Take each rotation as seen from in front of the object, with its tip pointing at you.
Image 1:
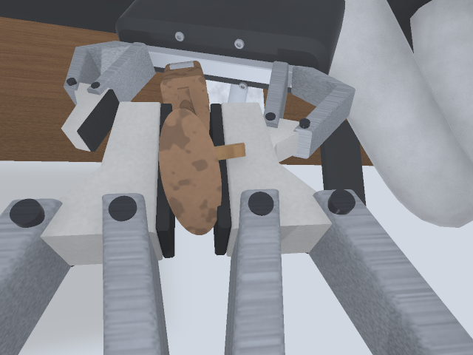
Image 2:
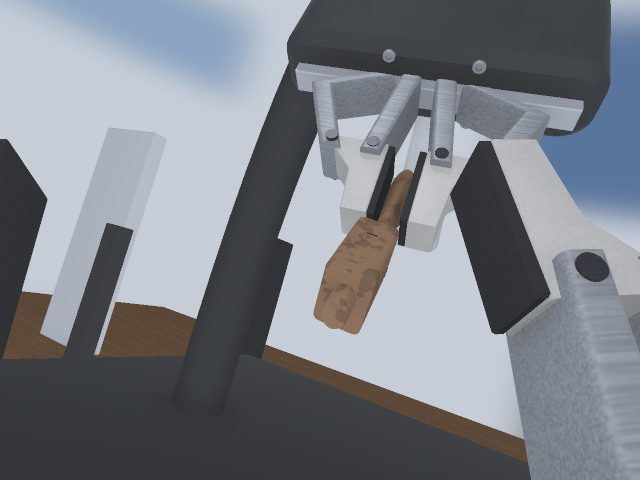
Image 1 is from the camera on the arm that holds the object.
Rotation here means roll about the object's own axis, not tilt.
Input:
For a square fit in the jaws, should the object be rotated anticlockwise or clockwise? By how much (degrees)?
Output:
Anticlockwise, 8°
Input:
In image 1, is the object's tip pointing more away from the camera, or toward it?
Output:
Away
